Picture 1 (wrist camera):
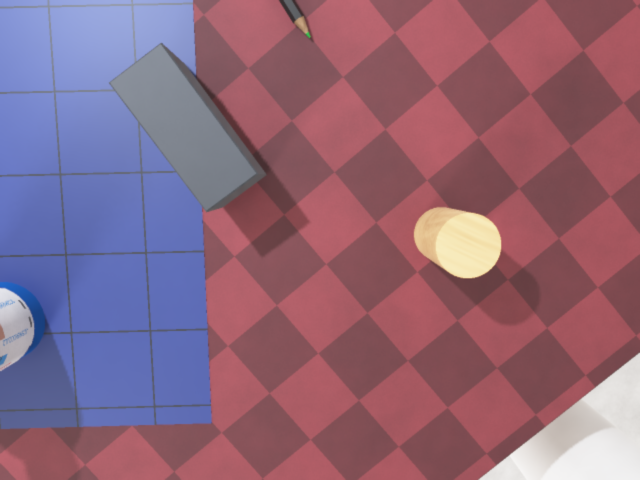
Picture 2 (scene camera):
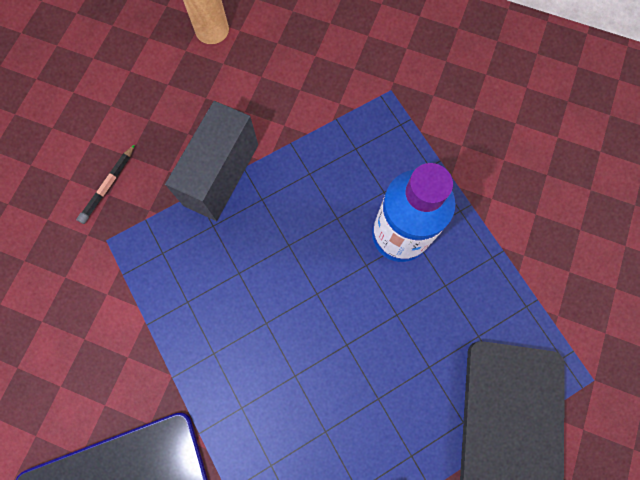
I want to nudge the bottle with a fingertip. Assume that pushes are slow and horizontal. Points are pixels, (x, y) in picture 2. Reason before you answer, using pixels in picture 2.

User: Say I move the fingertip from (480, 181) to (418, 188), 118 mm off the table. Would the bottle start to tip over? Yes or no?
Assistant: Center of mass: (411, 216)
The push is 118 mm up, and the edge of the base is 26 mm past the center of mass.
Tipping takes table friction over about 0.2, and most tables have more.
Answer: Yes
